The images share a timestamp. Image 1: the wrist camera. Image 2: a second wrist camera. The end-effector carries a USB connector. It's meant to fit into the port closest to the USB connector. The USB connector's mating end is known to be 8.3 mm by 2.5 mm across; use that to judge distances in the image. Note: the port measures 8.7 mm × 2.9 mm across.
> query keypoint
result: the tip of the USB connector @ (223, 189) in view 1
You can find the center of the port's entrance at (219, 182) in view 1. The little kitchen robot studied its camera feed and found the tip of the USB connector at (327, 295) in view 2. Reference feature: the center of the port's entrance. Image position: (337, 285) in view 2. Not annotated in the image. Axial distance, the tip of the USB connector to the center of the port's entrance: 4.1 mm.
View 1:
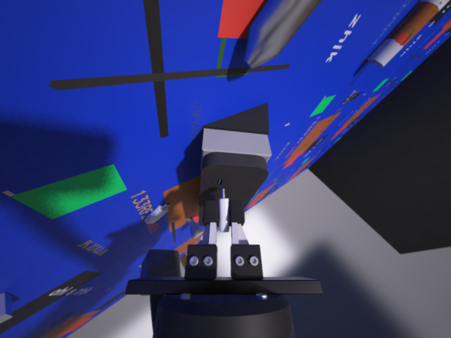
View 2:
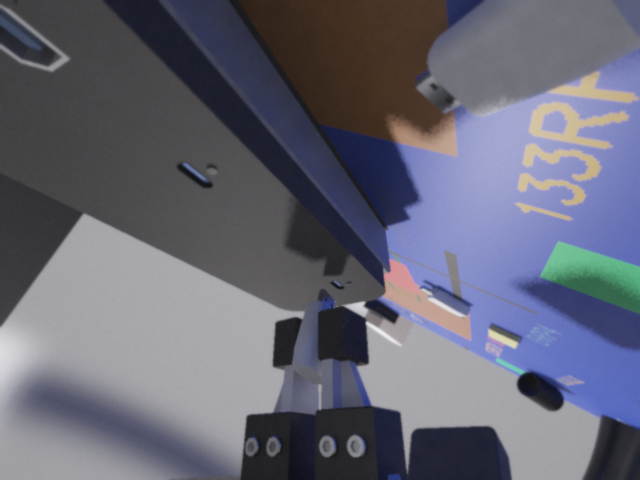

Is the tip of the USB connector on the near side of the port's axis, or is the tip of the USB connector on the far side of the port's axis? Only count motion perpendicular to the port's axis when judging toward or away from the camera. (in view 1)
Far side

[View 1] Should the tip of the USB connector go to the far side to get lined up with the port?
No

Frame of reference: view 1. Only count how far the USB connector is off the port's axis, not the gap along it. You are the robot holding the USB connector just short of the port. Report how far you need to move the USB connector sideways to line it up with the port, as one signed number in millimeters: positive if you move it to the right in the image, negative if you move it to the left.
-2.4 mm

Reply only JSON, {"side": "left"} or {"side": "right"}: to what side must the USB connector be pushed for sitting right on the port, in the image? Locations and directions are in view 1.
{"side": "left"}

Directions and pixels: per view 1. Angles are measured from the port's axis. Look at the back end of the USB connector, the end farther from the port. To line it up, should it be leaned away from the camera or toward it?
Toward it

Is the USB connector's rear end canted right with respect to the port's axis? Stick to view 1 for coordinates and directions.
Yes
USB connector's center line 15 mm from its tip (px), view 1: (223, 210)
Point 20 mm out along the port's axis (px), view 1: (219, 208)
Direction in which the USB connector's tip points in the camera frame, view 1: [-0.03, -0.97, 0.23]
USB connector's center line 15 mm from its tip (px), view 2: (318, 333)
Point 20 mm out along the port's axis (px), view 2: (340, 342)
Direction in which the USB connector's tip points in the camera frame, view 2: [0.20, -0.69, 0.69]
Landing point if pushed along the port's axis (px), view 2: (327, 284)
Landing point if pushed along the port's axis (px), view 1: (223, 184)

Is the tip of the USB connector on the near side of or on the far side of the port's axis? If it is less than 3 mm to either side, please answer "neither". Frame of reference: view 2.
neither
